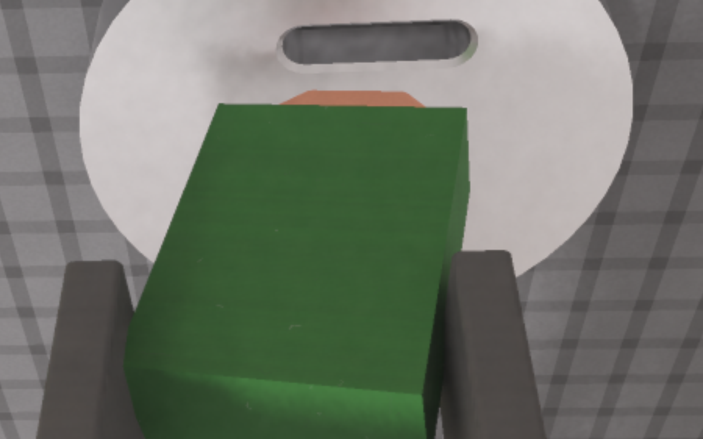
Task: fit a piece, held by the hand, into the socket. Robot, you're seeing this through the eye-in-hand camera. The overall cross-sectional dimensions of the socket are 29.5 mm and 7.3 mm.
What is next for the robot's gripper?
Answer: Tilt the piece's tail end 13° right, pivoting on its tip. Turn it 7° clockwise, as seen from its tail end. Shift the piece 4 mm right and 3 mm closer to the camera. Then push it straight in.
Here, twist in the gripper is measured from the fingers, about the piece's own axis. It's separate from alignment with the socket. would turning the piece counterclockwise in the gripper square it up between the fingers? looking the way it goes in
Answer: no
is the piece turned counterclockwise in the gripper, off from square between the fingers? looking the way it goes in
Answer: yes
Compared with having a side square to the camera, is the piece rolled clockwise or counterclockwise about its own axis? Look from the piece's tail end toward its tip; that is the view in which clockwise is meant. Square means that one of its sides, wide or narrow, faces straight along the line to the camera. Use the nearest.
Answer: counterclockwise
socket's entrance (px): x=376, y=46
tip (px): x=356, y=101
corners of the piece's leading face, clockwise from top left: x=299, y=90, x=412, y=91, x=414, y=113, x=303, y=111
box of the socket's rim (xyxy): [282, 23, 472, 69]
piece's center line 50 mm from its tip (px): x=286, y=363
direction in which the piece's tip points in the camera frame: [0.23, -0.72, 0.66]
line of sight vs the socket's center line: 36°
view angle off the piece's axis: 41°
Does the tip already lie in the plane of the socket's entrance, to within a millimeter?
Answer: no
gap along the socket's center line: 9 mm
